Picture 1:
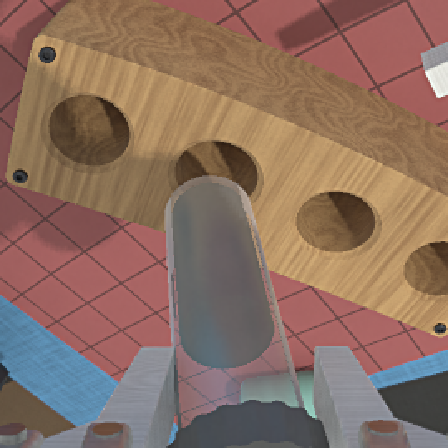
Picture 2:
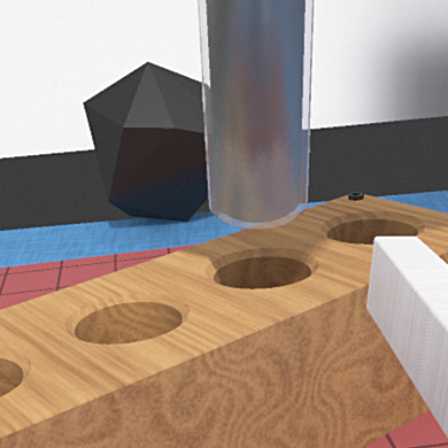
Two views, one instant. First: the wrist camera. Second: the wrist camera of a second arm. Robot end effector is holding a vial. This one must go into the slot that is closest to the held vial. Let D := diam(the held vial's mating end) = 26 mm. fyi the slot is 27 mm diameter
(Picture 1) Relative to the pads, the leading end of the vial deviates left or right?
left
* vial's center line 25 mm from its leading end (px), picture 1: (215, 257)
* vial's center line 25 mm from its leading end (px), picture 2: (257, 116)
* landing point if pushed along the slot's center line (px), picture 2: (261, 267)
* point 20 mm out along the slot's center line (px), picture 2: (257, 196)
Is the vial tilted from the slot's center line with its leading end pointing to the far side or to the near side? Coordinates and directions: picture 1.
far side
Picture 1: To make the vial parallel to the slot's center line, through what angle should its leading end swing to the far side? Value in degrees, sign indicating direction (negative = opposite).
-12
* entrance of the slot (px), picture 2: (261, 267)
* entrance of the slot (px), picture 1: (215, 178)
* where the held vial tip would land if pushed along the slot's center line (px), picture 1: (215, 178)
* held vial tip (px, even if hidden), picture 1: (208, 212)
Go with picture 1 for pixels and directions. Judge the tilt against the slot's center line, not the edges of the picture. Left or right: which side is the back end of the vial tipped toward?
Right
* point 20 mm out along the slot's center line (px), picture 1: (206, 217)
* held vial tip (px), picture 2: (258, 204)
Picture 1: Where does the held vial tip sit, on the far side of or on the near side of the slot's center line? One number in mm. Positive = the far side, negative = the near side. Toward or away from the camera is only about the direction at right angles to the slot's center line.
-0.1
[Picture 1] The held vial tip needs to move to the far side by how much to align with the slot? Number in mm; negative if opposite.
0.1
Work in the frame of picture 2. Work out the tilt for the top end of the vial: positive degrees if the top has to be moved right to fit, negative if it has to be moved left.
-2°
